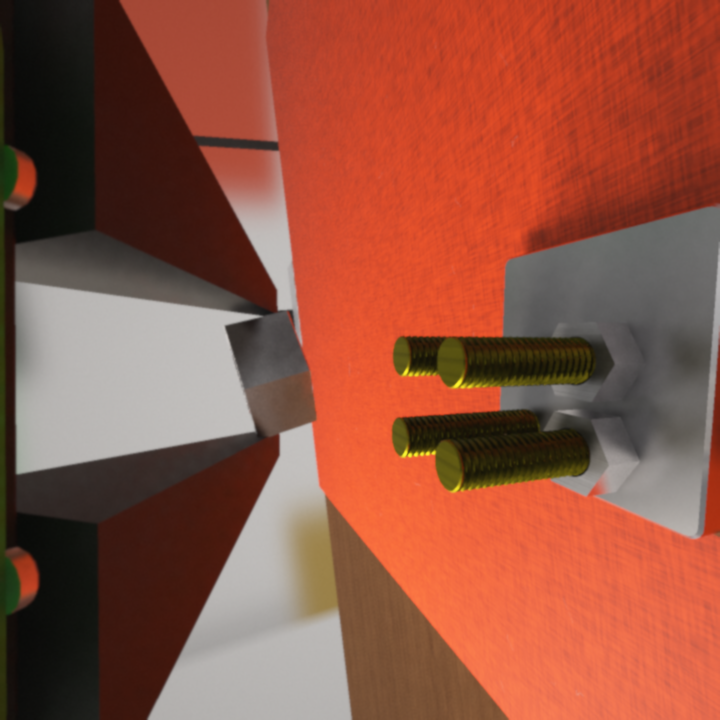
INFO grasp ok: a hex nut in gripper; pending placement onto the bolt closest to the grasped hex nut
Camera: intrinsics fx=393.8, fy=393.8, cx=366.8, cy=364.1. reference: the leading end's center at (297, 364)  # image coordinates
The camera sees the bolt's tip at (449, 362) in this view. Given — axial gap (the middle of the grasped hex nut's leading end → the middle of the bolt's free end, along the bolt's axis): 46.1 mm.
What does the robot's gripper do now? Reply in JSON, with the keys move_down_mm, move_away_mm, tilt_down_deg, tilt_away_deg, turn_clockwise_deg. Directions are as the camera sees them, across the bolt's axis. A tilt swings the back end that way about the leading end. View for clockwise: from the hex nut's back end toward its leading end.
{"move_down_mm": 0.1, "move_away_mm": 6.5, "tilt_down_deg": -15, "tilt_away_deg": 0, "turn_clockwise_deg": 0}
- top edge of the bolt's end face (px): (449, 337)
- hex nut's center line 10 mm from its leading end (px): (255, 375)
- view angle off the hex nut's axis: 80.9 deg
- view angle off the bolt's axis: 58.5 deg
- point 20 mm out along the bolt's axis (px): (387, 363)
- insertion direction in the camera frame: [0.94, -0.01, 0.34]
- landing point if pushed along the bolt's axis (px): (462, 362)
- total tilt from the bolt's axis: 15.3 deg
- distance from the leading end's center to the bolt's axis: 6.5 mm
